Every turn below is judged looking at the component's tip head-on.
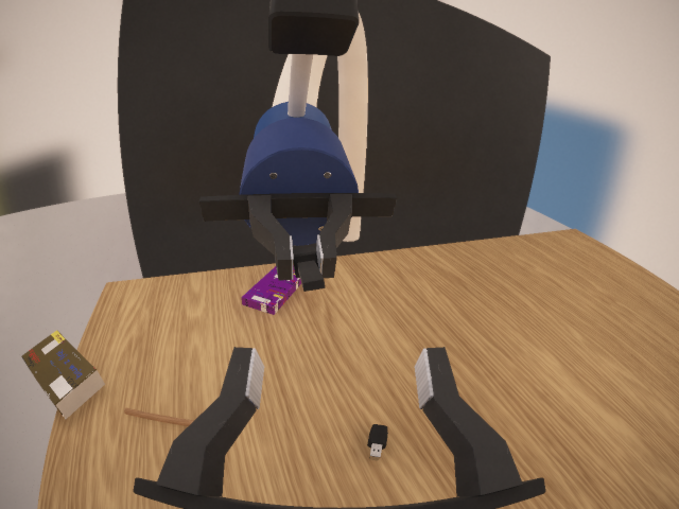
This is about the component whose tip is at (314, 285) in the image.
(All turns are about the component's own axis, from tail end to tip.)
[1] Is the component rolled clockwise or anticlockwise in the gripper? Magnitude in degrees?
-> 7° anticlockwise

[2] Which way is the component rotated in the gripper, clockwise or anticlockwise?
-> Anticlockwise

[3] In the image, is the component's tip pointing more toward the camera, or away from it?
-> Toward
